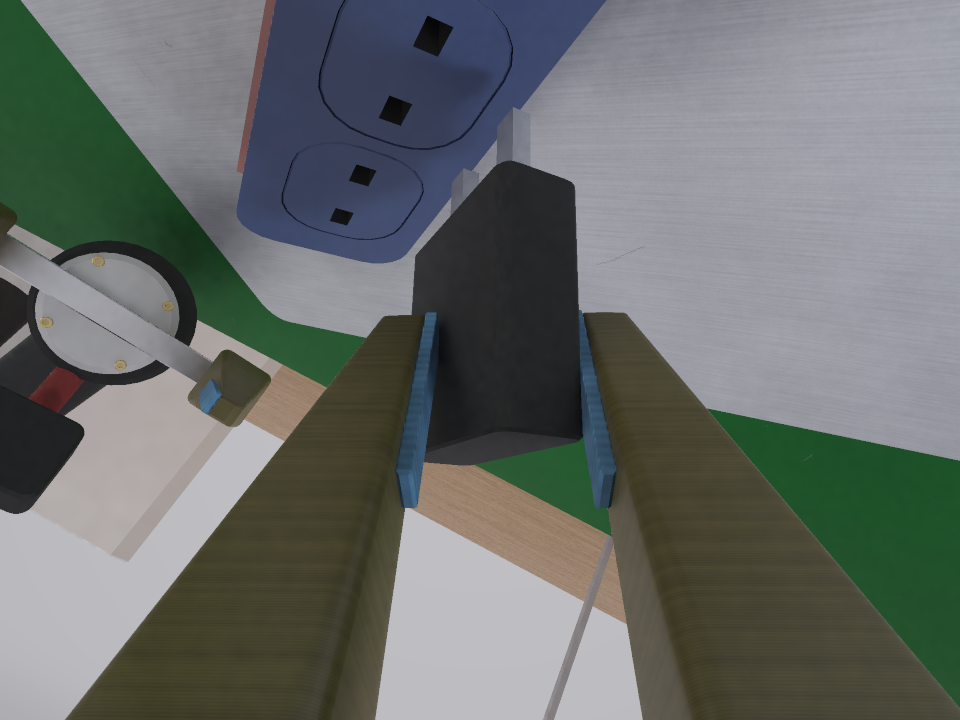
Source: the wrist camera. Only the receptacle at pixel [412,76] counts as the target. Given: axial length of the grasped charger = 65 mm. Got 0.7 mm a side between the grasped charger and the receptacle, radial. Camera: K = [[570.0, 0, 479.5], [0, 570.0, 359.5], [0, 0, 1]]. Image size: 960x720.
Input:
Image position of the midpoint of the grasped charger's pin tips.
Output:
(487, 149)
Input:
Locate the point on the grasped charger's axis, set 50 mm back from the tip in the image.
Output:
(482, 371)
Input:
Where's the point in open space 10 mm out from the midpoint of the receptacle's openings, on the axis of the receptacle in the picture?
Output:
(409, 115)
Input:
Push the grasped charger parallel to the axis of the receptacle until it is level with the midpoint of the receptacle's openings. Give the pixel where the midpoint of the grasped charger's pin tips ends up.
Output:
(488, 107)
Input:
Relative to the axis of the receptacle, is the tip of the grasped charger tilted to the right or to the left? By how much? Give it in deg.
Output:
0°
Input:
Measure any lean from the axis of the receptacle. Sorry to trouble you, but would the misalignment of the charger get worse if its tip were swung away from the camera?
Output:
No
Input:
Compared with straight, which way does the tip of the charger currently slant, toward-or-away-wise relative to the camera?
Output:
Toward the camera
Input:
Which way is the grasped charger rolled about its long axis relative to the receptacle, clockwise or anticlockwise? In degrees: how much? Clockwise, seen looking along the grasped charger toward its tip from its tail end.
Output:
0°
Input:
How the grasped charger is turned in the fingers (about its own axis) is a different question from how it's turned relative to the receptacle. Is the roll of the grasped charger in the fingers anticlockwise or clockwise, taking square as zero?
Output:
Clockwise
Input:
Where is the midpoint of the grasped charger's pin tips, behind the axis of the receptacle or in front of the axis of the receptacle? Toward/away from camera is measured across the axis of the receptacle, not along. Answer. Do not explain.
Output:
Behind
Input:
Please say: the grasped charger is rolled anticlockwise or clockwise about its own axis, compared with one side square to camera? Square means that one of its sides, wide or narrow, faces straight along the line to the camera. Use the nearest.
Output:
Clockwise
